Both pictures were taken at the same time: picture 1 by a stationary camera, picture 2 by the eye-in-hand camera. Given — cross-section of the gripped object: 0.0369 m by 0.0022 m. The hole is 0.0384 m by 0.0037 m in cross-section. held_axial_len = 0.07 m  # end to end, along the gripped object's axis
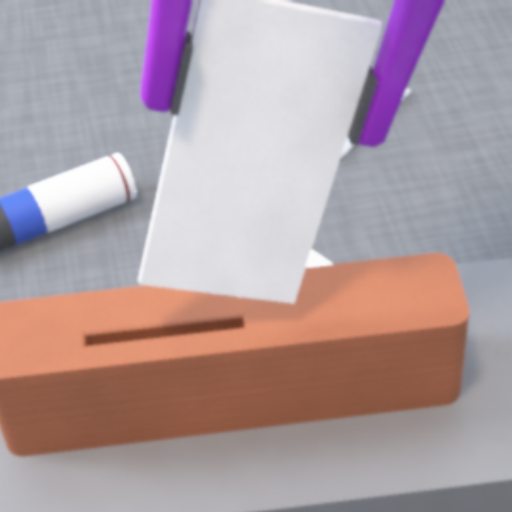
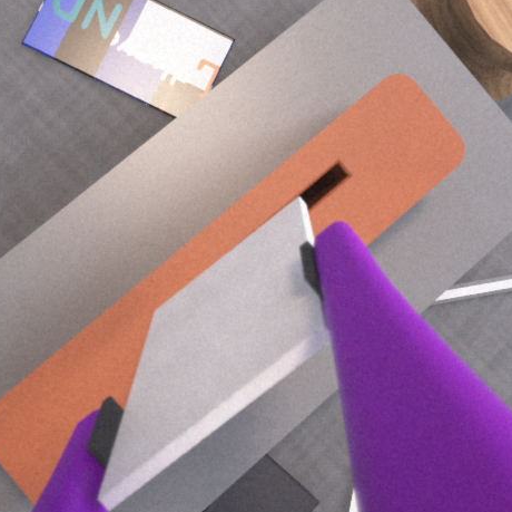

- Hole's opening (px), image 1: (164, 330)
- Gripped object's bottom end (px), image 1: (217, 291)
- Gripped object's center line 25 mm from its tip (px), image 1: (242, 200)
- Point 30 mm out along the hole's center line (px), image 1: (148, 238)
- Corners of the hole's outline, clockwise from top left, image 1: (85, 333), (243, 315), (244, 326), (85, 344)
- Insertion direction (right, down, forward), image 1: [0.03, 0.65, 0.76]
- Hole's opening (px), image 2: (277, 225)
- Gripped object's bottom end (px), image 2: (229, 257)
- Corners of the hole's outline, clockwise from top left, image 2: (202, 276), (338, 162), (349, 175), (214, 290)
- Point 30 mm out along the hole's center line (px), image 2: (303, 213)
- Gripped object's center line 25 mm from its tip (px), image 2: (225, 299)
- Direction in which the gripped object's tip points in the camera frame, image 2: [0.00, -0.20, 0.98]
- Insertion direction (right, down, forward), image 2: [-0.14, 0.13, 0.98]
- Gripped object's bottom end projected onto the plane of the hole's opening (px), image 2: (223, 260)
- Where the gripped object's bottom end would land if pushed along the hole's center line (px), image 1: (222, 328)

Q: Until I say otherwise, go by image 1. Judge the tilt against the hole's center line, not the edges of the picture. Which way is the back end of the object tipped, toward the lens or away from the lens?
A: Away from the lens

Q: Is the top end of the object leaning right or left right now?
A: Right

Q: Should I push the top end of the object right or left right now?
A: Left

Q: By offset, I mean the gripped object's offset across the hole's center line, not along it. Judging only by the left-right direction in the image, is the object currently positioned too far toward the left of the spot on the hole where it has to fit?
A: No

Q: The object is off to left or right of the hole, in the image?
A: Right

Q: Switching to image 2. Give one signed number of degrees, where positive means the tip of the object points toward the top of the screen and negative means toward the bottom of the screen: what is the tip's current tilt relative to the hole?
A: 19

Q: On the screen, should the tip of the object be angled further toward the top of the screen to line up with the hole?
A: No
